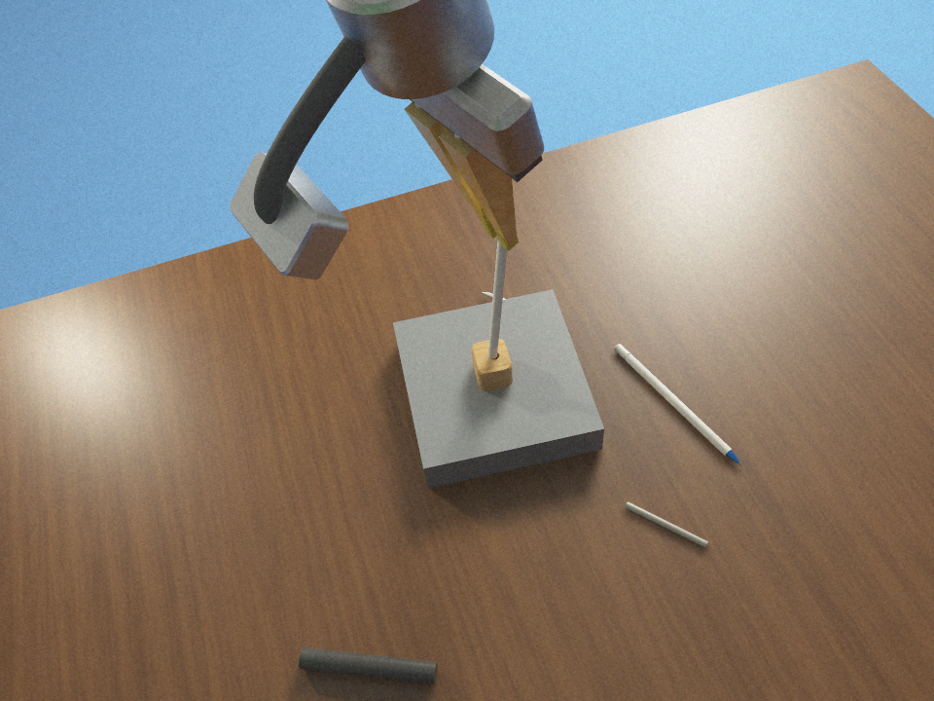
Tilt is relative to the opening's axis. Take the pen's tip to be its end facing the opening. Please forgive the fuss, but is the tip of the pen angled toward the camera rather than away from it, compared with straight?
Yes
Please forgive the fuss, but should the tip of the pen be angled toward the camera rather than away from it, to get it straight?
No
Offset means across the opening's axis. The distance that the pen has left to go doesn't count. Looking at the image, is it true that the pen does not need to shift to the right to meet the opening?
No
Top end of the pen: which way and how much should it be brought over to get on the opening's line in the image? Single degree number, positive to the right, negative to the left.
-7°
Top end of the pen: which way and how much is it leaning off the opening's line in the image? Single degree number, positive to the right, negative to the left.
7°
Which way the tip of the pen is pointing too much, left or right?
It points too much to the left.
